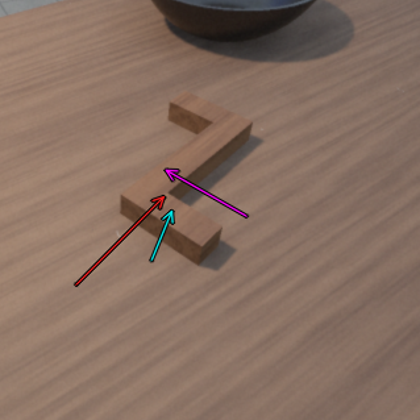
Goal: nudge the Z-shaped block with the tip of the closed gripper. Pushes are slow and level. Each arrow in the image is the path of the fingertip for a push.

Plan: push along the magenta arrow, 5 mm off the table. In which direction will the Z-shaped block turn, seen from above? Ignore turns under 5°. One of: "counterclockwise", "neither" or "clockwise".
clockwise

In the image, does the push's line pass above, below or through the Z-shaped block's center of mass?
Below it

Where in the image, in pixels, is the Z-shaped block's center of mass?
[190, 164]

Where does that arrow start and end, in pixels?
From [246, 216] to [166, 170]
